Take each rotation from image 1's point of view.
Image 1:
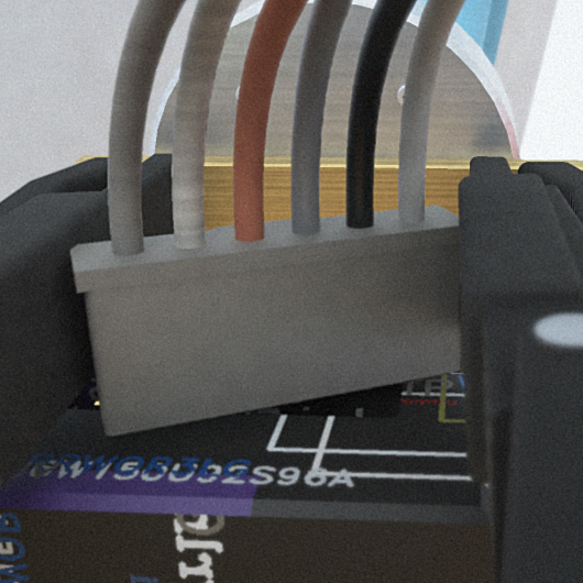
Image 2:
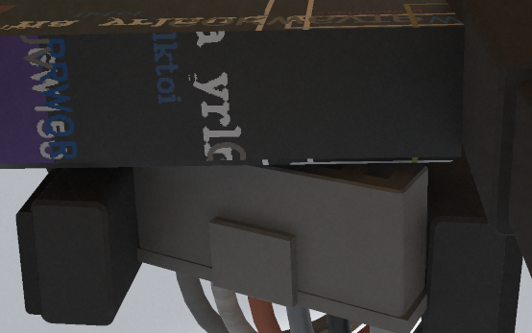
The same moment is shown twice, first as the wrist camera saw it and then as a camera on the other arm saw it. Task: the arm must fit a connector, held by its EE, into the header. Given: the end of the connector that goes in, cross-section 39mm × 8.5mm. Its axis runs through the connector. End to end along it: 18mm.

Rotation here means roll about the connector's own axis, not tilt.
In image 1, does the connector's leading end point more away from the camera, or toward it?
Away
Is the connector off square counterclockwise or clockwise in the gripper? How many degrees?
Counterclockwise, 25°
